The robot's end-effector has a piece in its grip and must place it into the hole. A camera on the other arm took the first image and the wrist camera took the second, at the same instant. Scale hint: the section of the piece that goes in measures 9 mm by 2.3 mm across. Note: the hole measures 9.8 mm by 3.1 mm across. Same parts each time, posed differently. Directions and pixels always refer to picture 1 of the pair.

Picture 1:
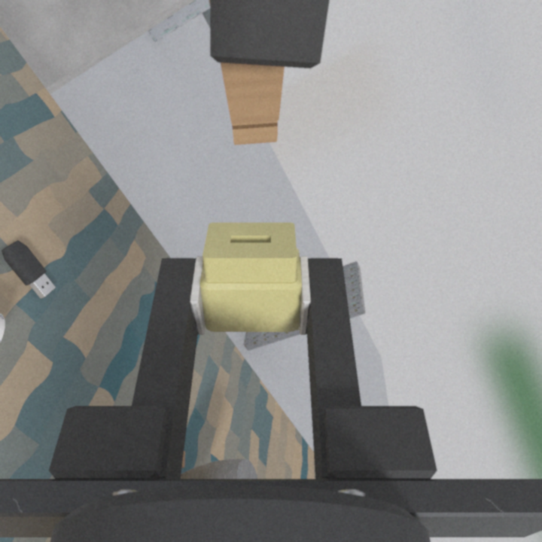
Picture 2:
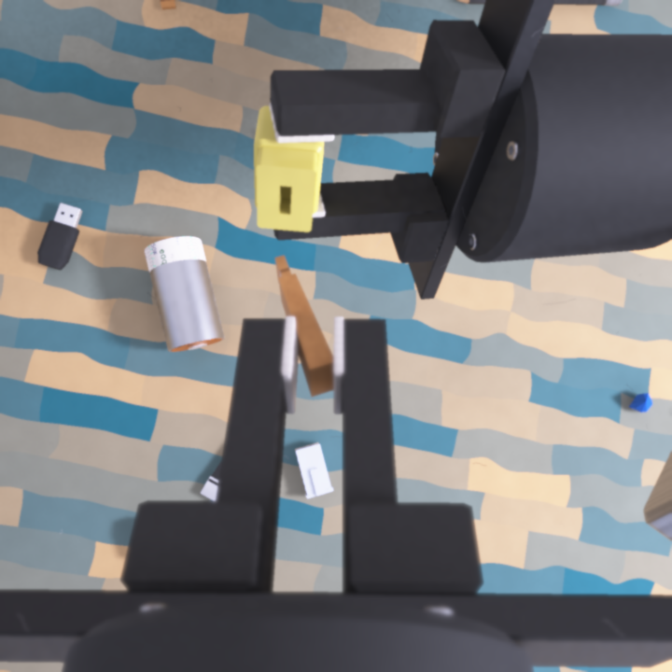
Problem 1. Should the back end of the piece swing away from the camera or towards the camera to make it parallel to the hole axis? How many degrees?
20 degrees away

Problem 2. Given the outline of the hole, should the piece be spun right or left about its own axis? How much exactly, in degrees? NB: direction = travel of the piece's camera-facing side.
6 degrees left

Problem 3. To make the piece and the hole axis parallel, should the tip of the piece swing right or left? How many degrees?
1 degree left

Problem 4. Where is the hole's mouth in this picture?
[250, 239]

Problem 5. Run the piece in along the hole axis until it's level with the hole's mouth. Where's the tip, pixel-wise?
[257, 240]

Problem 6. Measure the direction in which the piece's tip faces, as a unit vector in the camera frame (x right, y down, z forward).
[0.00, 0.52, 0.86]

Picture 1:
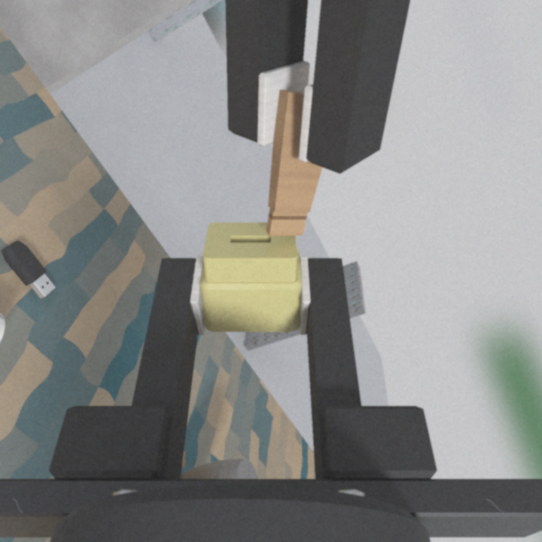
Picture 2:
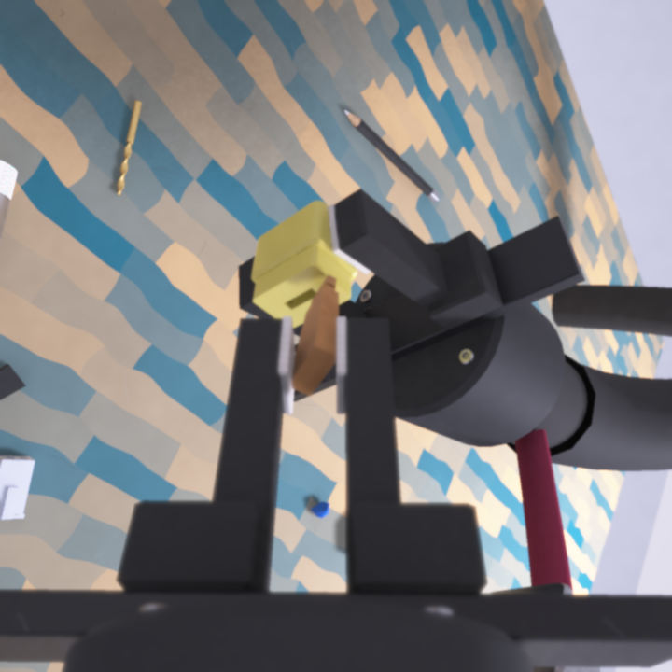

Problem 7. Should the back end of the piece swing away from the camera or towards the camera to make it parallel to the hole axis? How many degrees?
12 degrees towards

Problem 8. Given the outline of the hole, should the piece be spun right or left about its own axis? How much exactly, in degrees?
22 degrees left

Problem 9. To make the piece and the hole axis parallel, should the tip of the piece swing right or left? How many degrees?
9 degrees right

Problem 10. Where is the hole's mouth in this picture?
[250, 239]

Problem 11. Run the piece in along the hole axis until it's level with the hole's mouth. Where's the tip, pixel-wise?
[284, 238]

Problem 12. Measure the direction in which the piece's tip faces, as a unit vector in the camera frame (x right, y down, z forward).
[-0.15, 0.89, 0.44]

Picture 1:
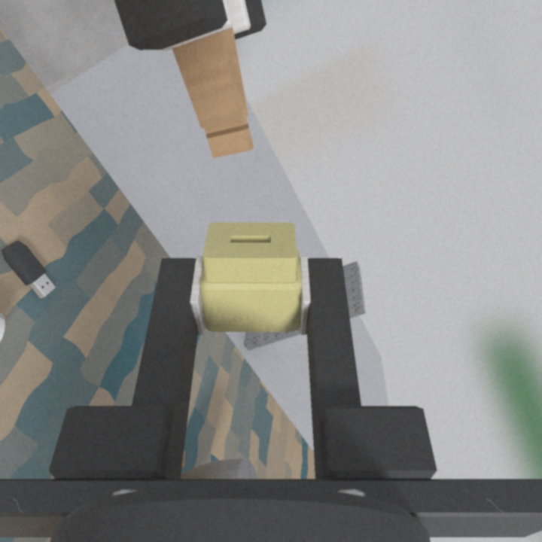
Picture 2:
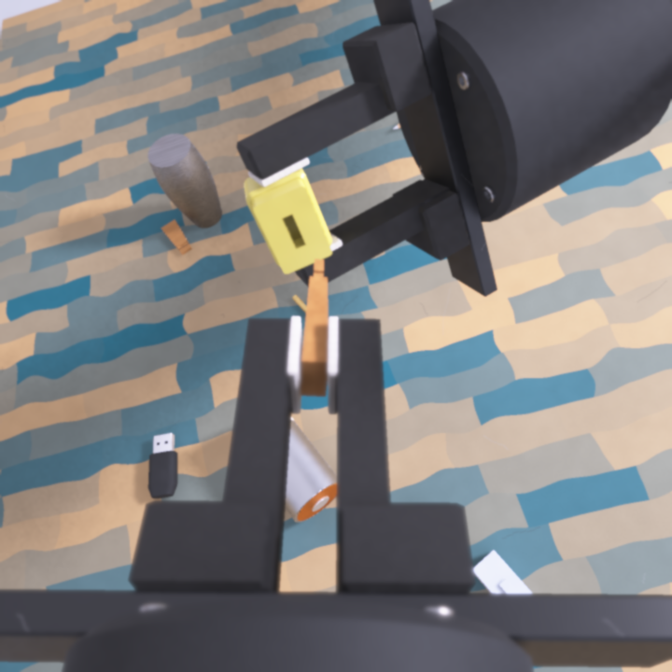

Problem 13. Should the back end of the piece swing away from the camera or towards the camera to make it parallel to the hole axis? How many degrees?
18 degrees towards

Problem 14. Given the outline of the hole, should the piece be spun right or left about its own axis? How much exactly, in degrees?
23 degrees right

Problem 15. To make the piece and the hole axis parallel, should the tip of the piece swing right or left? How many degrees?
13 degrees left

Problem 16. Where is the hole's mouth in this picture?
[250, 239]

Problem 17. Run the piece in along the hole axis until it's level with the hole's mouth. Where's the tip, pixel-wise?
[238, 244]

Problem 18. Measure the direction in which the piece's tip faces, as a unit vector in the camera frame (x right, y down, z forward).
[0.24, 0.90, 0.36]

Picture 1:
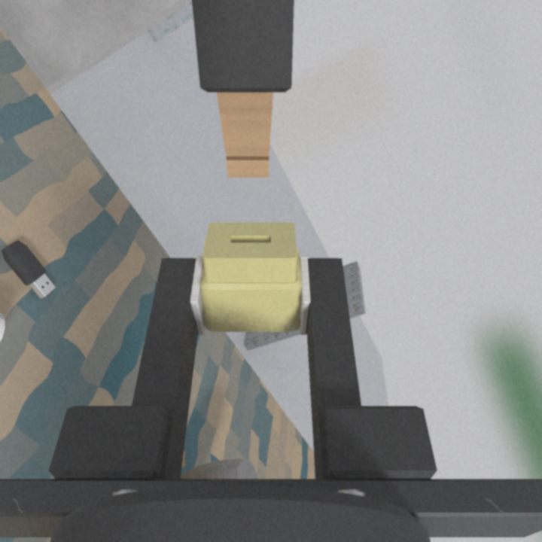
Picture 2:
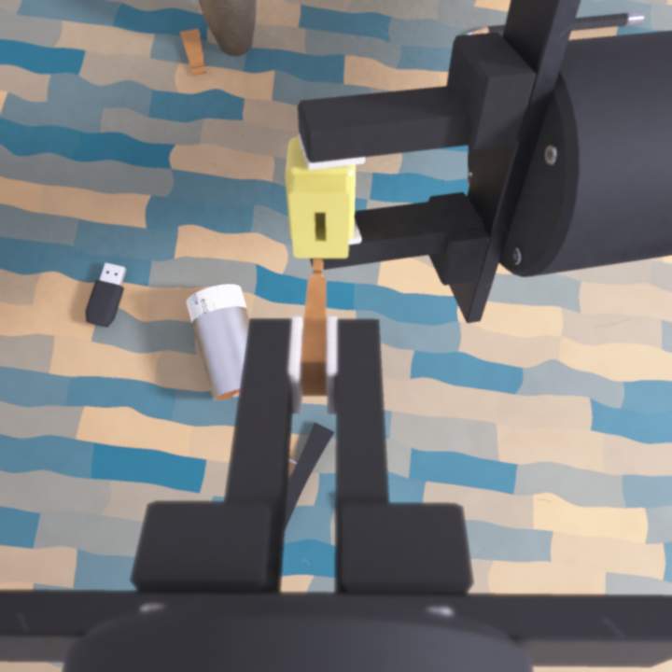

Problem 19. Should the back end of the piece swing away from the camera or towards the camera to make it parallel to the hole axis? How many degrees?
0 degrees

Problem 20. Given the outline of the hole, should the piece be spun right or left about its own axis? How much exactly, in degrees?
0 degrees

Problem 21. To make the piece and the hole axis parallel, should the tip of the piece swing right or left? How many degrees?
0 degrees

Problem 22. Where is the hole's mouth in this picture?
[250, 239]

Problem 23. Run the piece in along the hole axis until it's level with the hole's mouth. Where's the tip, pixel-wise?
[250, 239]

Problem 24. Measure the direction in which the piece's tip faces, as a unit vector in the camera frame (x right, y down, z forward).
[0.00, 0.78, 0.62]

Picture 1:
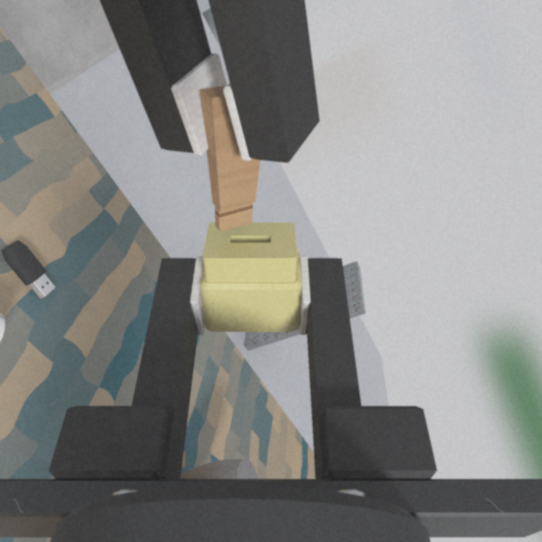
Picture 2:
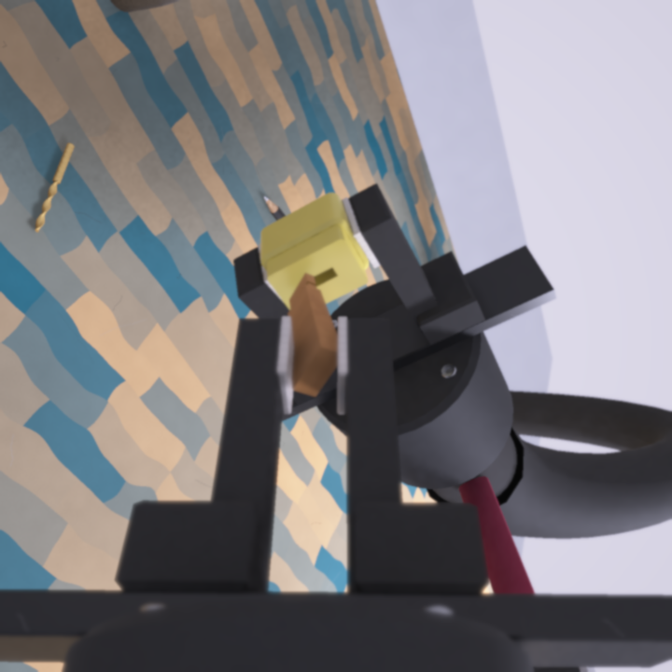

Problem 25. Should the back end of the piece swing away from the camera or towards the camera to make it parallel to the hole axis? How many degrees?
1 degree away

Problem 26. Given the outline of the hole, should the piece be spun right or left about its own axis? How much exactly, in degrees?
32 degrees left

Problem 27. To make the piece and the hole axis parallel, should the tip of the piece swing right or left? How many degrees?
3 degrees right

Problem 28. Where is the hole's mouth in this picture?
[250, 239]

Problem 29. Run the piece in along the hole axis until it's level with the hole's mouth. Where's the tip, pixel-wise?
[234, 234]

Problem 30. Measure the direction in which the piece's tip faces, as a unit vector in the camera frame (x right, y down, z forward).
[-0.05, 0.78, 0.63]
